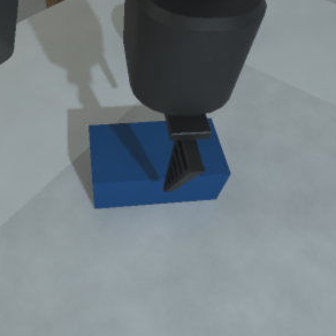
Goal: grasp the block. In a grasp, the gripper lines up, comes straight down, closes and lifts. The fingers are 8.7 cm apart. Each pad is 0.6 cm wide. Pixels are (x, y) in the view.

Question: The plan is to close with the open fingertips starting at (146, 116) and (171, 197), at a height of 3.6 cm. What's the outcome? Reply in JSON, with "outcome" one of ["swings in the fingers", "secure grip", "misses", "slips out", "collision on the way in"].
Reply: {"outcome": "secure grip"}
